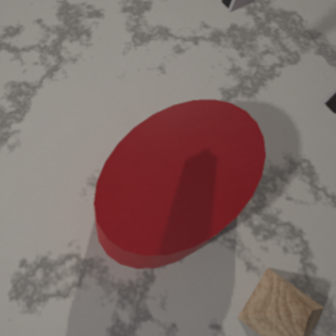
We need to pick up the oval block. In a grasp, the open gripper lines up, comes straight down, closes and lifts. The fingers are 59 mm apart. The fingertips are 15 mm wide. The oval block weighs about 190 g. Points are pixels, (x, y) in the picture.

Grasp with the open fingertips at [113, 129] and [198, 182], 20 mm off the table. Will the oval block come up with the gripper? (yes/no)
no
